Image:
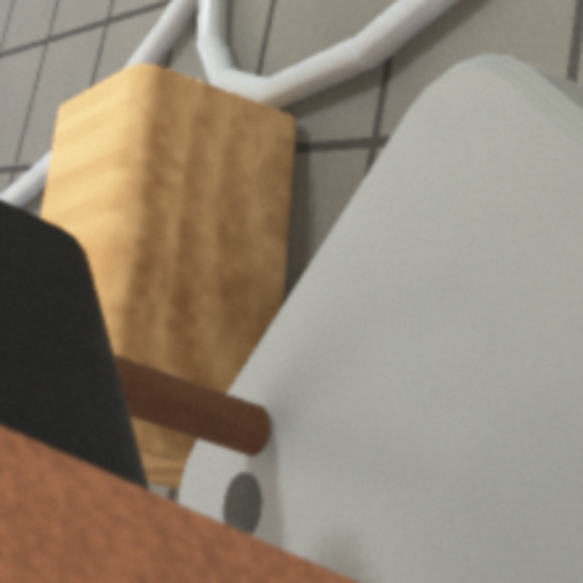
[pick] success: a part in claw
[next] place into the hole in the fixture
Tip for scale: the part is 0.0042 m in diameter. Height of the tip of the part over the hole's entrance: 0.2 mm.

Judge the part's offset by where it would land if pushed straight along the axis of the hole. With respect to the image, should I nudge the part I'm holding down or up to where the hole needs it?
down
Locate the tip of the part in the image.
x=257, y=431
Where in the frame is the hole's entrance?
x=242, y=506
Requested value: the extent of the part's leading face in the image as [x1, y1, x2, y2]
[241, 406, 272, 457]
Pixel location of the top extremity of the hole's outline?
x=247, y=472
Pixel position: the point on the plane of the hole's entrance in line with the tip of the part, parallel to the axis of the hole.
x=259, y=432
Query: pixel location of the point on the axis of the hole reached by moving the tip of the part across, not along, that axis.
x=239, y=505
